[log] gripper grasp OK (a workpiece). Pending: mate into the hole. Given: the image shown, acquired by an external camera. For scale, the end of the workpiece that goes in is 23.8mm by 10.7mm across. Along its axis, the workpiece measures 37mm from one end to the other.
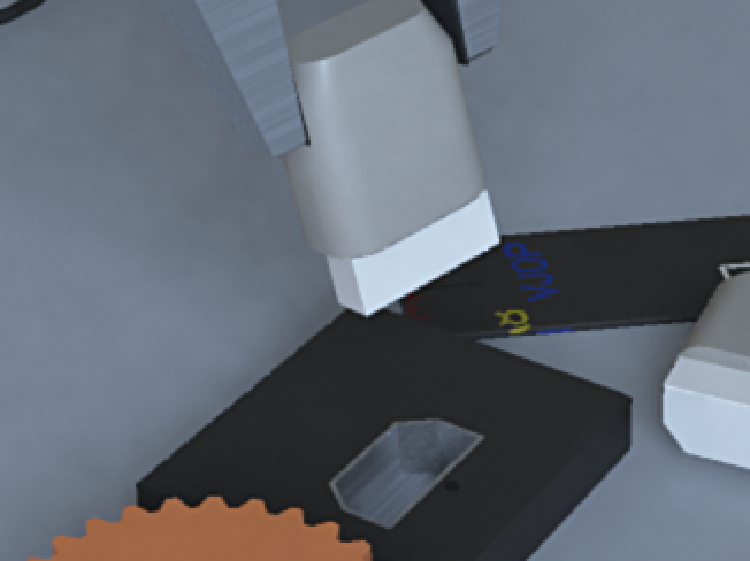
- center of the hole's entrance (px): (400, 466)
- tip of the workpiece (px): (411, 270)
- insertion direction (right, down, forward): [0.05, 0.94, 0.35]
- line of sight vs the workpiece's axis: 64°
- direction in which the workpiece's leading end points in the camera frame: [0.25, 0.94, 0.24]
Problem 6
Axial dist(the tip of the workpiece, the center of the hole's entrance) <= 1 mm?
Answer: no
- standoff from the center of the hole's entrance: 28.8 mm
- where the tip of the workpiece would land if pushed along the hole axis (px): (412, 444)
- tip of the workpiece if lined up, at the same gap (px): (398, 290)
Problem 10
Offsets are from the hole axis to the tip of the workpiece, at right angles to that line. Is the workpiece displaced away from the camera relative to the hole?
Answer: Yes
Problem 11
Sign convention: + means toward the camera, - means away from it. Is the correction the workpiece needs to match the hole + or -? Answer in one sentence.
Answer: The correction is +.
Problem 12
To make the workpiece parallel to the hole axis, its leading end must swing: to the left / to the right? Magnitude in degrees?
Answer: left, 13°
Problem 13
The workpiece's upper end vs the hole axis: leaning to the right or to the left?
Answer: left
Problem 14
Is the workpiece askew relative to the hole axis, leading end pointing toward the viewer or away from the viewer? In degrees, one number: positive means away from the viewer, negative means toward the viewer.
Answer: -5
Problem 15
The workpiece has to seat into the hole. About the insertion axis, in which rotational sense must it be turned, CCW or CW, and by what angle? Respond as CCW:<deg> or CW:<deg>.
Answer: CCW:20
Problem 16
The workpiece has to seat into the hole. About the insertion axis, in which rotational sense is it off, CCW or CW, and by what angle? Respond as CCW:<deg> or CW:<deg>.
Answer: CW:20
